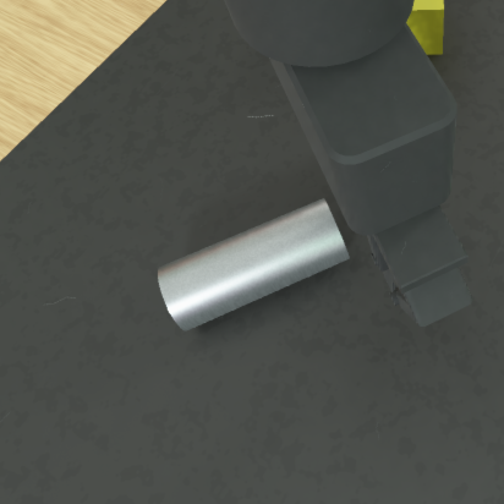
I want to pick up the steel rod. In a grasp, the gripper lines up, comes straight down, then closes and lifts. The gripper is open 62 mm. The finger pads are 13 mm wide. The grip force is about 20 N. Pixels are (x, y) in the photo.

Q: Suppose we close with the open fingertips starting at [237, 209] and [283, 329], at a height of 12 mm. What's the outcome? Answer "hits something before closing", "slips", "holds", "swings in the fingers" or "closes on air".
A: holds
